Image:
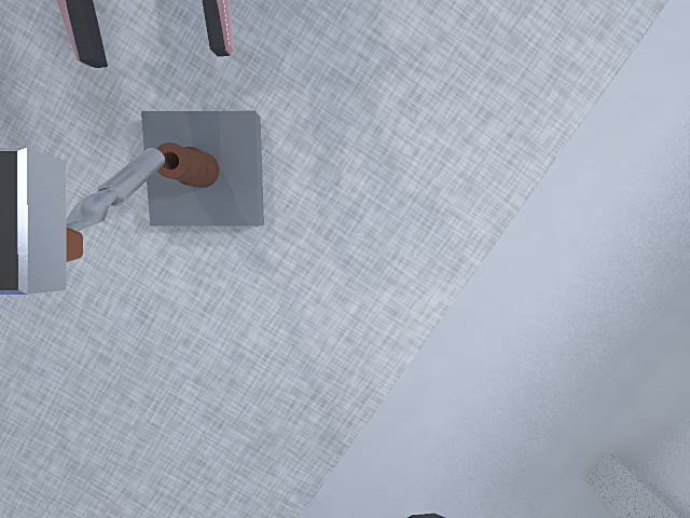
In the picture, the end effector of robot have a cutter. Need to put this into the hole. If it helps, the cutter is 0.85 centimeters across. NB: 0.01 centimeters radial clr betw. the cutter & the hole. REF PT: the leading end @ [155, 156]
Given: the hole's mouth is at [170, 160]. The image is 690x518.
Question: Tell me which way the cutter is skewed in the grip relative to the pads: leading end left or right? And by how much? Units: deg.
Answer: 0°
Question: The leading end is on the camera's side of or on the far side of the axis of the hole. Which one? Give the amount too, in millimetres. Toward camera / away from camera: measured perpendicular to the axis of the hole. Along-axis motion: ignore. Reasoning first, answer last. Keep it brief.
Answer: Leading end at [155, 156], hole at [170, 160]
Gap along the axis ≈ 20.8 mm
Pushed straight in, it lands at [178, 163]
Its miss has a component of 8.8 px towards the camera
Scale that way ≈ 2.07 px/mm
Offset = 8.8 / 2.07 = 4.3 mm
Answer: Camera's side, 4.3 mm
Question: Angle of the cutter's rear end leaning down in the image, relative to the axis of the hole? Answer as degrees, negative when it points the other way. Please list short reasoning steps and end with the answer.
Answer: Leading end at [155, 156]
50 mm back along its center line: [86, 216]
If it were straight, that would be at [60, 129]
The difference has a component of 79.1 px down in the image
At about 3.31 px/mm, that's 79.1 / 3.31 = 23.9 mm
Its rear end leans asin(23.9 / 50) = 29° that way, so its leading end points up in the image
Answer: 29
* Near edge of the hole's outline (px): [179, 163]
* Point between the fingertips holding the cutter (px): [54, 245]
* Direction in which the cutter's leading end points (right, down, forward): [0.00, -0.61, 0.79]
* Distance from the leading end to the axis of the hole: 4.3 mm
